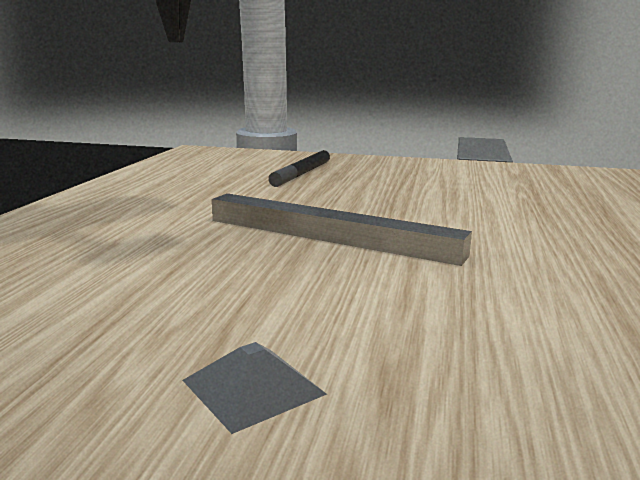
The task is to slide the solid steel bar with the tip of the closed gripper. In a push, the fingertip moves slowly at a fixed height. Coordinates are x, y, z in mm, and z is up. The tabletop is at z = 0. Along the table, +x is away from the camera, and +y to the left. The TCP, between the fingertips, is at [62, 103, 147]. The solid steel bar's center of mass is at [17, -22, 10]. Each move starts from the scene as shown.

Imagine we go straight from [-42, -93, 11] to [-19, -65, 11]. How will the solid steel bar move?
It slides along with almost no turn.

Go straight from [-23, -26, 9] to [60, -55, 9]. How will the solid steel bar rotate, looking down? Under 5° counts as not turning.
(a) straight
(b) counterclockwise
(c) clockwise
b

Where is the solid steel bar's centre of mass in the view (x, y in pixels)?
[331, 225]
